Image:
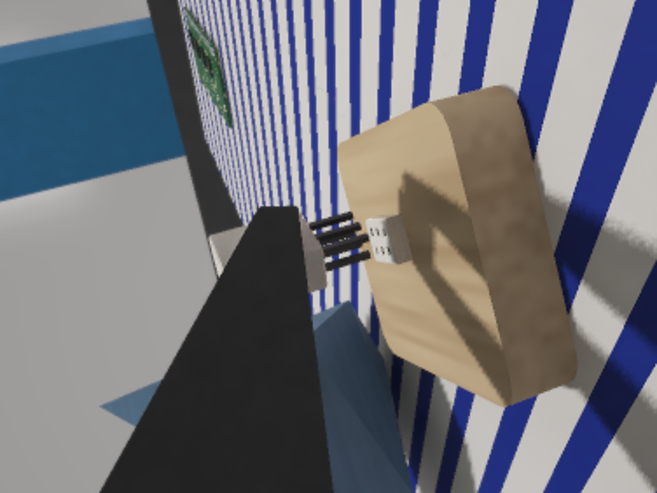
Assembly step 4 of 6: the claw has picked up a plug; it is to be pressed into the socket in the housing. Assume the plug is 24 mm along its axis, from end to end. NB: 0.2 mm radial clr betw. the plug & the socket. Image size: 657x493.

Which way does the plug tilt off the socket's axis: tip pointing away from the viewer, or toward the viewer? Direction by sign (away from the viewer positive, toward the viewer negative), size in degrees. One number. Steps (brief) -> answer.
If it were straight, the plug would be seen about 74° from end-on
It's seen about 74° from end-on
Its back end leans 74 - 74 = 0°
Answer: 0
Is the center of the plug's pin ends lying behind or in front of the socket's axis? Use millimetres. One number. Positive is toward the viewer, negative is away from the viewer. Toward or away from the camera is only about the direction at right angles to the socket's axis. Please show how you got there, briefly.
Tip at [360, 234], socket at [379, 241]
Gap along the axis ≈ 5.7 mm
Pushed straight in, it lands at [391, 225]
Its miss has a component of 16.4 px toward the viewer
Scale that way ≈ 1.78 px/mm
Offset = 16.4 / 1.78 = 9.2 mm
Answer: 9.2
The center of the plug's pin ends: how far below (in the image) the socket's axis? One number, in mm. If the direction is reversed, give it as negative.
-2.1
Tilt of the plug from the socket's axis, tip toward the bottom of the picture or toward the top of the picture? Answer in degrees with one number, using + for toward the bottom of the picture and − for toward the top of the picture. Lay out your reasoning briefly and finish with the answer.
Tip at [360, 234]
10 mm back along its center line: [304, 251]
If it were straight, that would be at [304, 251]
The difference has a component of 0.0 px toward the top of the picture
At about 6.14 px/mm, that's 0.0 / 6.14 = 0.0 mm
Its back end leans asin(0.0 / 10) = 0° that way
Answer: 0
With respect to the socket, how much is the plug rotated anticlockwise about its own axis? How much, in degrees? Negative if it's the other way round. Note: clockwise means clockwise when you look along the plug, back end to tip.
-33
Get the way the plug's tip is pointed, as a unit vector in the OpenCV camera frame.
[0.93, -0.29, 0.24]
